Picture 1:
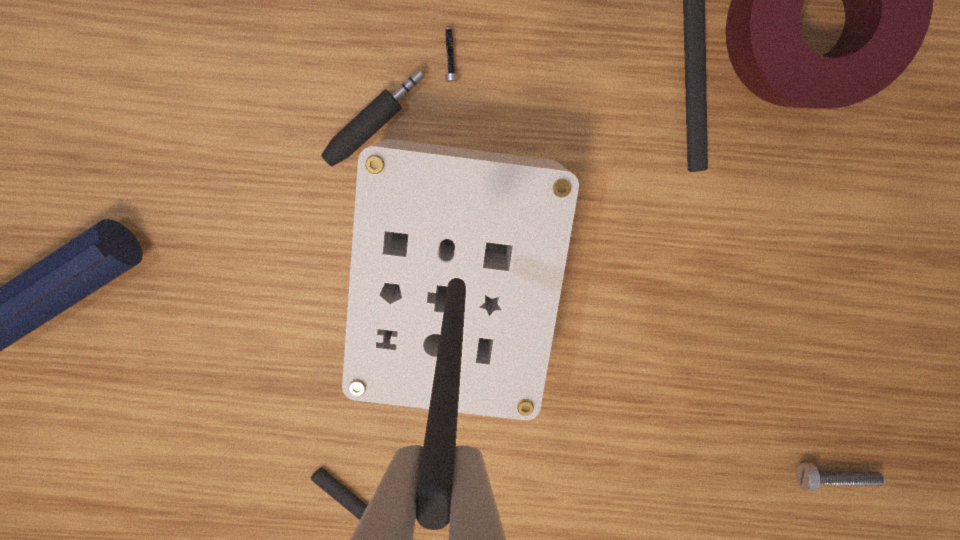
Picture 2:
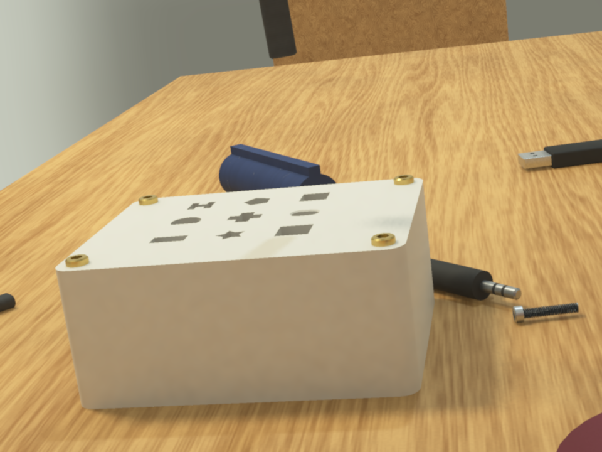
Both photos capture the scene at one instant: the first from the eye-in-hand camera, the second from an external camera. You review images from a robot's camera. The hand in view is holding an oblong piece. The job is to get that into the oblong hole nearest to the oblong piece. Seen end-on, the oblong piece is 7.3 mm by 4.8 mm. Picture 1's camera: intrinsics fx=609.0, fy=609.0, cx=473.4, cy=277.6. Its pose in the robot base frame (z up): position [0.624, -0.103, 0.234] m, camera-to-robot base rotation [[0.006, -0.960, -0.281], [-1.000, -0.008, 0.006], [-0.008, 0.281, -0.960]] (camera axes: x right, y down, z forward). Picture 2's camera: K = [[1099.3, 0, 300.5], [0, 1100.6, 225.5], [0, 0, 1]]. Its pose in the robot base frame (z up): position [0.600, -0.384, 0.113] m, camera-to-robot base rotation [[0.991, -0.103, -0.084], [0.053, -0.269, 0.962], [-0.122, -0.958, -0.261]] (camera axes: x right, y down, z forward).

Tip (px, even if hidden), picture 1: [456, 290]
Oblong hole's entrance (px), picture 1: [446, 250]
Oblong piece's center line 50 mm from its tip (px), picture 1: [446, 385]
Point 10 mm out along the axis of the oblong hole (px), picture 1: [445, 258]
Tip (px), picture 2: [283, 56]
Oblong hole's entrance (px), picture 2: [304, 212]
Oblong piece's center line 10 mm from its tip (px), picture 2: [276, 18]
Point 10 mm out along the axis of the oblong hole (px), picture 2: [300, 177]
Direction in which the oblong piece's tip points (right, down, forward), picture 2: [0.18, 0.95, 0.25]
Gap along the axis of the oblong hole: 43.5 mm
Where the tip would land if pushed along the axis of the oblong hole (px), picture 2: [303, 217]
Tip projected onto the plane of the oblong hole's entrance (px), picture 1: [461, 250]

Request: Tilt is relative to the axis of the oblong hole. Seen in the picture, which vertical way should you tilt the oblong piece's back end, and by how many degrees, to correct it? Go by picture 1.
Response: Up, 3°

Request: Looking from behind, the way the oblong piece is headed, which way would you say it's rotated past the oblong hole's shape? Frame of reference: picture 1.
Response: Counterclockwise.

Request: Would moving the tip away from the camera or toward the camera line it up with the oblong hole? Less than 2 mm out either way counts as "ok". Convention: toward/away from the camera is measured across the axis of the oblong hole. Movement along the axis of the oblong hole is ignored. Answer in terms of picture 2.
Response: Away

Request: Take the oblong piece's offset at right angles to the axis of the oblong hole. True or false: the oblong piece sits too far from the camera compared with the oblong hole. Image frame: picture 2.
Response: False
